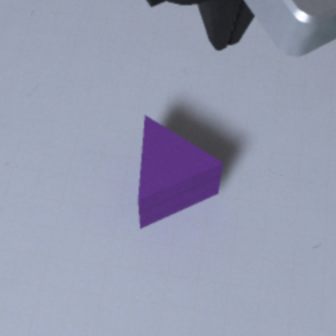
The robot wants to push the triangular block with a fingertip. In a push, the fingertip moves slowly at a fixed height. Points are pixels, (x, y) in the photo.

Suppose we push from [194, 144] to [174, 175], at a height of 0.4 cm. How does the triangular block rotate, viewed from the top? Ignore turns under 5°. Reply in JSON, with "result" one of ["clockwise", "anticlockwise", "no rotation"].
{"result": "no rotation"}

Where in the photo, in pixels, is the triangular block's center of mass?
[168, 174]
